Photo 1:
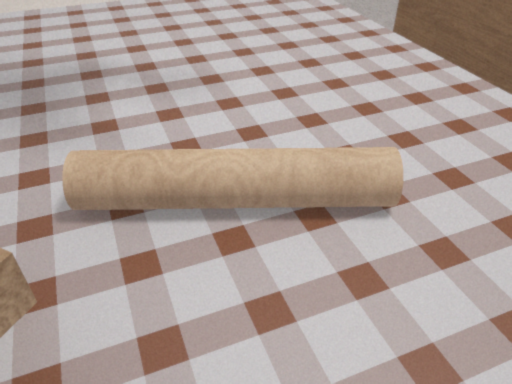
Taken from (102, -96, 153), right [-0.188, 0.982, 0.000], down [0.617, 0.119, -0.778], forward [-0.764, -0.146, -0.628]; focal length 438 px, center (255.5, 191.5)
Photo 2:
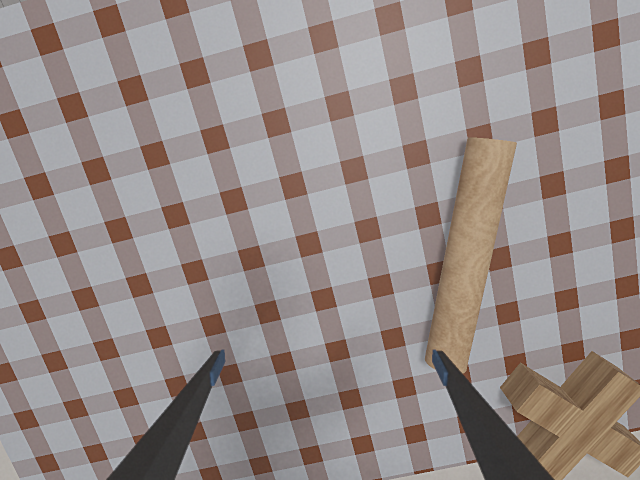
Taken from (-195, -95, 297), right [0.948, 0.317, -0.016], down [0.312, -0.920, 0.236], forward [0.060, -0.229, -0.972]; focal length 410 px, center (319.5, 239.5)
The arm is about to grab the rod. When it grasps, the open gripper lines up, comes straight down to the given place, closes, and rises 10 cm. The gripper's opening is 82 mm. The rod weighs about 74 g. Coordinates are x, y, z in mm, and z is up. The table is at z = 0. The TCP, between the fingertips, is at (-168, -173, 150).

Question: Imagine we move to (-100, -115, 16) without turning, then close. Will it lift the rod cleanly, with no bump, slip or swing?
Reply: Yes.
